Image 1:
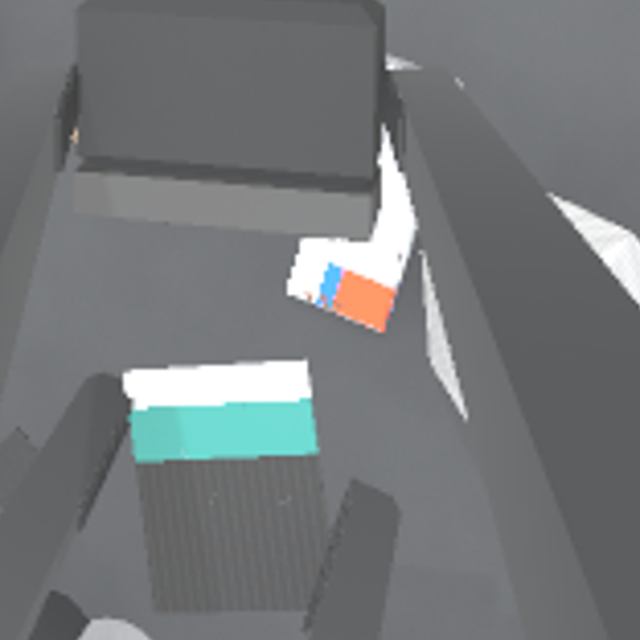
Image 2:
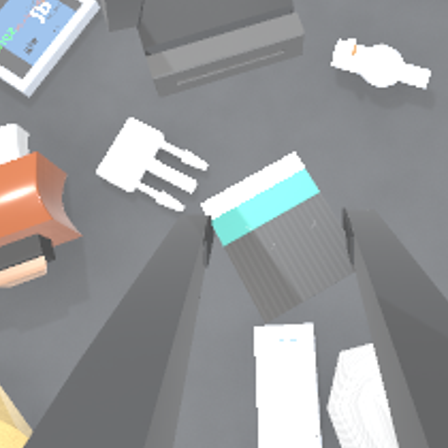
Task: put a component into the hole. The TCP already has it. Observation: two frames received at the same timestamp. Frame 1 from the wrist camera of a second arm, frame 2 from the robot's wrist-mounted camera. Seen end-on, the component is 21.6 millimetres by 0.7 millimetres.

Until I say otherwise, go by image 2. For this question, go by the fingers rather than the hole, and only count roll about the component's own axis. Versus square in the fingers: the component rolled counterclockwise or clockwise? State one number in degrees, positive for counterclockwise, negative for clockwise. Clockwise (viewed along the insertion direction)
6

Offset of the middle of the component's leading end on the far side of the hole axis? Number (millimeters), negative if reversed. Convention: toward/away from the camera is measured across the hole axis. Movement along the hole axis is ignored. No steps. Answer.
8.1

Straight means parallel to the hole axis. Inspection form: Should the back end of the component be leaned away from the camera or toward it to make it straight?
The back end should be leaned 8° away from the camera.

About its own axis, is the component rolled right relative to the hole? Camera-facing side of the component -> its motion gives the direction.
no

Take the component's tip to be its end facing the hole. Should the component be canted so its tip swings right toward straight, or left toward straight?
Right
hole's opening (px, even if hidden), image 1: (229, 214)
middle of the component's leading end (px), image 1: (213, 366)
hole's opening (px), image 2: (230, 66)
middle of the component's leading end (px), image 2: (248, 178)
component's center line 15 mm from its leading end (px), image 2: (284, 240)
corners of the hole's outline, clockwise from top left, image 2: (177, 81), (283, 49), (283, 52), (178, 84)
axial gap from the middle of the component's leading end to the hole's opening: 20.9 mm
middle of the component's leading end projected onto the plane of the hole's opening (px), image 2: (218, 87)
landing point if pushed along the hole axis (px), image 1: (216, 186)

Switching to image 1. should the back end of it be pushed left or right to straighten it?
left

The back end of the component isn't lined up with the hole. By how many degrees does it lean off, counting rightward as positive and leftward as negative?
+9°
